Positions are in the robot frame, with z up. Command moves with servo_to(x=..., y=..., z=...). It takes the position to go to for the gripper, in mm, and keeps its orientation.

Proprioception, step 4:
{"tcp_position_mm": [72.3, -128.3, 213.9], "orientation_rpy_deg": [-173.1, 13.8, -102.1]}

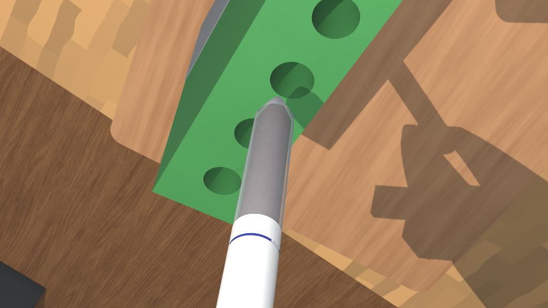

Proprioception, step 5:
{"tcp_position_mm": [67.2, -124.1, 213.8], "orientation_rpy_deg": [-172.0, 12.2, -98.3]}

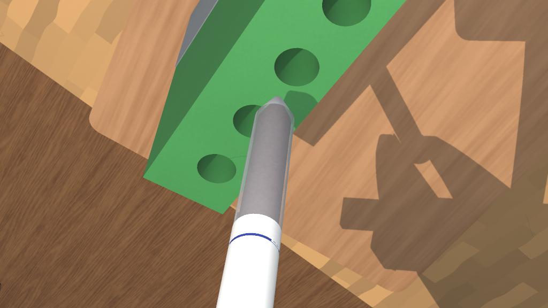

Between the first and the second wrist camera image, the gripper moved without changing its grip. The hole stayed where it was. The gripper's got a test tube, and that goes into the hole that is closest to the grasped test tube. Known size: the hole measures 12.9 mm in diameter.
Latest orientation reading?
[-172.0, 12.2, -98.3]
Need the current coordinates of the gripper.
[67.2, -124.1, 213.8]
